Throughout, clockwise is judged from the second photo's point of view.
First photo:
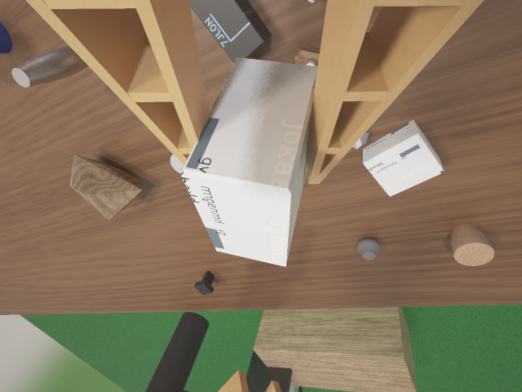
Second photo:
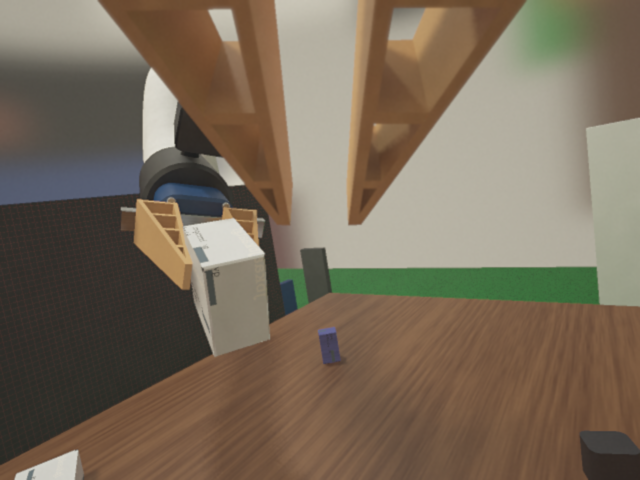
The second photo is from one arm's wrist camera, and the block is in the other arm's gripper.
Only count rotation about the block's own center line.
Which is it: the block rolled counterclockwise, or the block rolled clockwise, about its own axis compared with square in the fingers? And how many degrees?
14 deg counterclockwise
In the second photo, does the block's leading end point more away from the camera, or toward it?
toward
